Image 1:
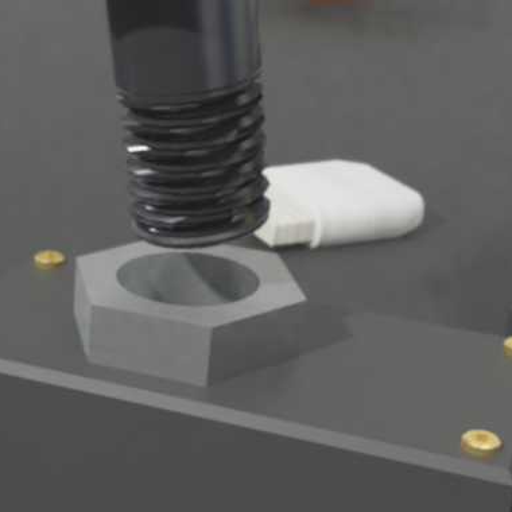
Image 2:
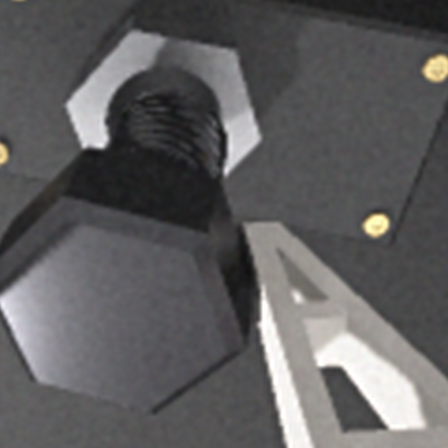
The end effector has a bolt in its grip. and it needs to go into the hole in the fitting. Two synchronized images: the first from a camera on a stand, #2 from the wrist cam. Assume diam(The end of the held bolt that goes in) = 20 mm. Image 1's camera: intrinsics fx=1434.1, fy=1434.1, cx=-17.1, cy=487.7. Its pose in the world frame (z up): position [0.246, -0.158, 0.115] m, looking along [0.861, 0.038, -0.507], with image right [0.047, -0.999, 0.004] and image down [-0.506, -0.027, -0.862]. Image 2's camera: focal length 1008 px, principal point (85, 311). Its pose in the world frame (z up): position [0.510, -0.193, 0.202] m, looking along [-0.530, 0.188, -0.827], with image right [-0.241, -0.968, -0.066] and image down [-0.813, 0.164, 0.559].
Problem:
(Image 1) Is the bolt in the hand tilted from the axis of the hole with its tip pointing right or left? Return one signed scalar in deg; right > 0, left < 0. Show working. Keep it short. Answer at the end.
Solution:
Tip at (200, 223)
20 mm back along its center line: (188, 82)
If it were straight, that would be at (212, 80)
The difference has a component of 24.2 px left
At about 7.55 px/mm, that's 24.2 / 7.55 = 3.2 mm
Its rear end leans asin(3.2 / 20) = 9° that way, so its tip points right
So: 9
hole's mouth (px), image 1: (187, 277)
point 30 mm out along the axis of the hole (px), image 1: (204, 67)
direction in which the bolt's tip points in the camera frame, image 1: [0.16, 0.85, 0.50]
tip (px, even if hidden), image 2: (170, 141)
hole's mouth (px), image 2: (163, 122)
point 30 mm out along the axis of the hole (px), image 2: (163, 202)
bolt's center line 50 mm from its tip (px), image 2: (111, 315)
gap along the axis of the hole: 8.2 mm
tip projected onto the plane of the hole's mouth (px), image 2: (170, 122)
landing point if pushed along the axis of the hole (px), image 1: (196, 278)
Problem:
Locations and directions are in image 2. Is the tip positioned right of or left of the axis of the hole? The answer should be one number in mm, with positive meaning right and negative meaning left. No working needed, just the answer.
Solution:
1.2
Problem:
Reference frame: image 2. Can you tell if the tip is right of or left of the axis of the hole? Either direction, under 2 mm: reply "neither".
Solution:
neither
